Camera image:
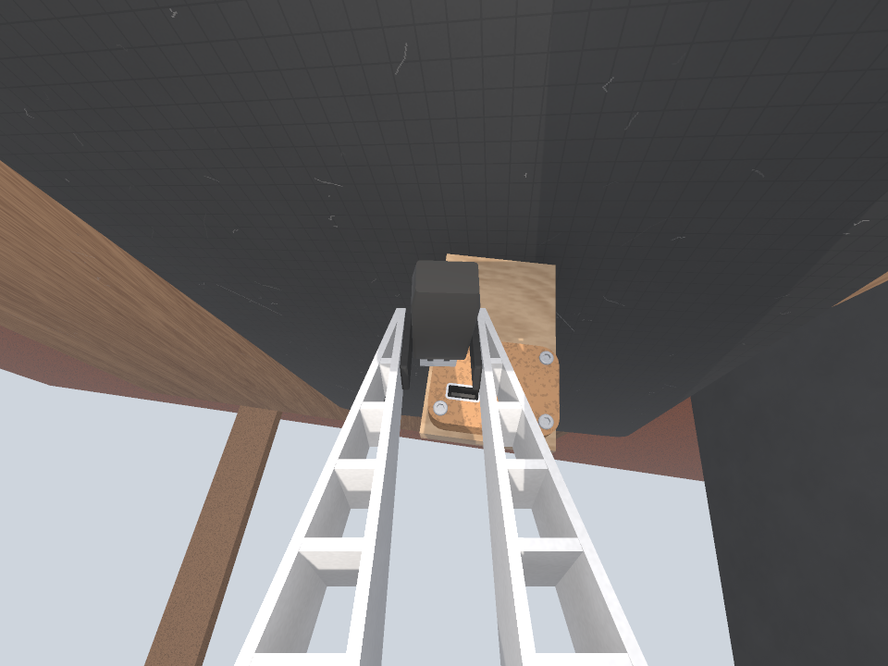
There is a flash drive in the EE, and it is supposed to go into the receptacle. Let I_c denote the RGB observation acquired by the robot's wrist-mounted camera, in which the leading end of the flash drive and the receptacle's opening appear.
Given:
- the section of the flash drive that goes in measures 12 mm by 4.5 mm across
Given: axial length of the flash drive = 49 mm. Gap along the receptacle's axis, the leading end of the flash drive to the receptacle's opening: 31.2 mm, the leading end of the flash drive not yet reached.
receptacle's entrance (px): (463, 392)
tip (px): (437, 360)
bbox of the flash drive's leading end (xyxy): [419, 353, 455, 366]
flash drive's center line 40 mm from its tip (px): (445, 297)
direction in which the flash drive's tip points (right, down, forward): [-0.05, 0.45, 0.89]
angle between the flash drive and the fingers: 70 degrees
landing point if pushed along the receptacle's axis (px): (438, 387)
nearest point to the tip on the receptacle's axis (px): (468, 365)

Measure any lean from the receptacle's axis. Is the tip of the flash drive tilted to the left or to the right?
The tip is tilted to the left.

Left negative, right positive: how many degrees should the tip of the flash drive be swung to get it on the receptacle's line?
3°

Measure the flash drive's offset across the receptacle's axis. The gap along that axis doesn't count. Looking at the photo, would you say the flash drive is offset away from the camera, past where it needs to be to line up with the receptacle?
Yes

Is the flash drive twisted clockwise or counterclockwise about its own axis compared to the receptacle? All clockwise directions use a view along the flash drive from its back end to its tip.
counterclockwise

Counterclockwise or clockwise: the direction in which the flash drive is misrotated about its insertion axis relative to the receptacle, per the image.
counterclockwise

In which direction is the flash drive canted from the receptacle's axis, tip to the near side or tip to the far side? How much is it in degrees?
near side, 1 degree

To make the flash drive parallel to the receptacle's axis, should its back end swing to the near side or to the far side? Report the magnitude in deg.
near side, 1 degree
